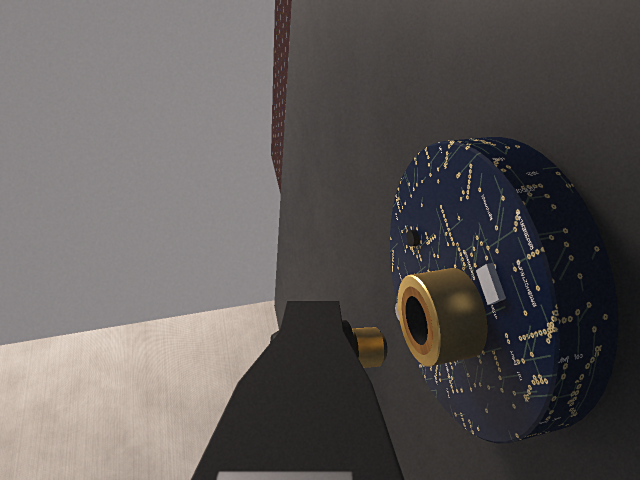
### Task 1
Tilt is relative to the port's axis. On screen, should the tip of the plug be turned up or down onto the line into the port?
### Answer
up

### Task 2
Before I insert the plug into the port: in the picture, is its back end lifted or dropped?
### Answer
Lifted

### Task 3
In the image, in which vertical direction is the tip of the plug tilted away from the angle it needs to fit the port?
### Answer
Down

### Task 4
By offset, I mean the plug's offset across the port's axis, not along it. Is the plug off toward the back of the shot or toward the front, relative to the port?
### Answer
Toward the back

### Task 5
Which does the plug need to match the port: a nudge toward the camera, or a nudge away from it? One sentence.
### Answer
It needs a nudge toward the camera.

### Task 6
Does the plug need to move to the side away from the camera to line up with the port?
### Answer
No

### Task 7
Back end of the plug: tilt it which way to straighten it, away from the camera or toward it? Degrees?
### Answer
Away from the camera, 3°

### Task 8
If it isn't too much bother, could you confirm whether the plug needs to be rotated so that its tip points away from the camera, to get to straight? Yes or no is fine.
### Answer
No

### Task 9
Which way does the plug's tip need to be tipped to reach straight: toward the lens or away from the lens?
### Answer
Toward the lens, by 3°.

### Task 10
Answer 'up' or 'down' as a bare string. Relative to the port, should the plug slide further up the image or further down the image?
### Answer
up
